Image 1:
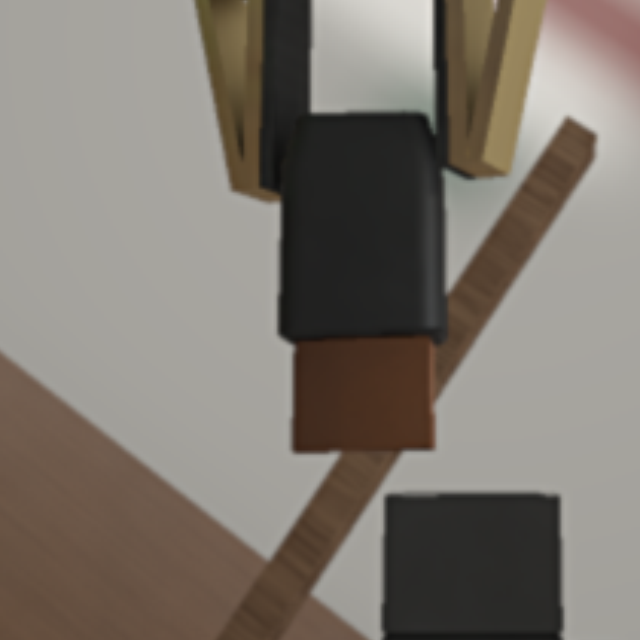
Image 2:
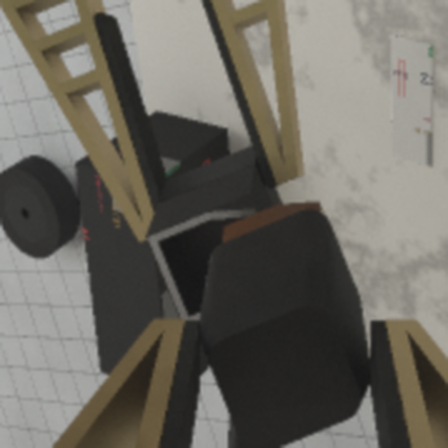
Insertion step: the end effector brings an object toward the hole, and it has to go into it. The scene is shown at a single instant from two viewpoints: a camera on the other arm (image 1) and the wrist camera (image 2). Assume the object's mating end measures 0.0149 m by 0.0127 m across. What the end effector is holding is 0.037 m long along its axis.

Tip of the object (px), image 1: (365,451)
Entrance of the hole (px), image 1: (472,493)
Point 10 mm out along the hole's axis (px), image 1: (472,397)
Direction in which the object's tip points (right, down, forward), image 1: [0.02, 0.94, -0.33]
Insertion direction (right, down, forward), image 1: [0.00, 0.94, -0.33]
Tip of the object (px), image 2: (285,245)
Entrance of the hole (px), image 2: (217,261)
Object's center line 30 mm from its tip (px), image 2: (285,349)
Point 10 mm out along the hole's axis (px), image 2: (210,291)
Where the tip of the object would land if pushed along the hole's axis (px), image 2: (285,233)
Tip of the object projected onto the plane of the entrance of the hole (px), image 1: (364,493)
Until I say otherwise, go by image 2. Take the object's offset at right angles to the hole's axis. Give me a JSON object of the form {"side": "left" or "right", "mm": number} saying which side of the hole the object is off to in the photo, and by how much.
{"side": "right", "mm": 10.2}
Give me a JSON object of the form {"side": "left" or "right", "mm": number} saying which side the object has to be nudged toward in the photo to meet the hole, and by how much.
{"side": "left", "mm": 10.2}
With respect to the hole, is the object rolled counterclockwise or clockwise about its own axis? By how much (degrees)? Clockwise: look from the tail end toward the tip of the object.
Clockwise, 1°
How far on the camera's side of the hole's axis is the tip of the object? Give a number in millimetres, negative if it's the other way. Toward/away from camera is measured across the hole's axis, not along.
5.7
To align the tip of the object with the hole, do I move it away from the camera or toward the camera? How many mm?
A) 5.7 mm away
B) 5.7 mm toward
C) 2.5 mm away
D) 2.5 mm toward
A
